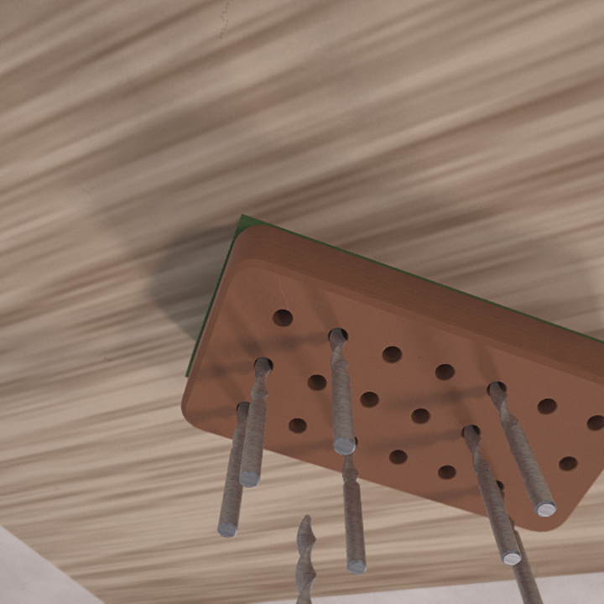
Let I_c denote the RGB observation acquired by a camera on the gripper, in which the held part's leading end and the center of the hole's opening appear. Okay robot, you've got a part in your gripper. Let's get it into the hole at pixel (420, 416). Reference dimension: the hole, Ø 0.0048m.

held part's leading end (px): (306, 522)
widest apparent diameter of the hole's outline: 19 px
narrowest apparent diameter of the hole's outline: 15 px
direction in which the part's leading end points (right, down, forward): [0.02, -0.34, 0.94]
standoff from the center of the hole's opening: 34.9 mm
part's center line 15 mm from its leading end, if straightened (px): (306, 579)

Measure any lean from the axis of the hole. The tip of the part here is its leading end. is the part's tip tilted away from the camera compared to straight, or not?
yes

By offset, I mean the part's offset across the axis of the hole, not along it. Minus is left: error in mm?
-28.5 mm

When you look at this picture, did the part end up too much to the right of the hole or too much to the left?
left
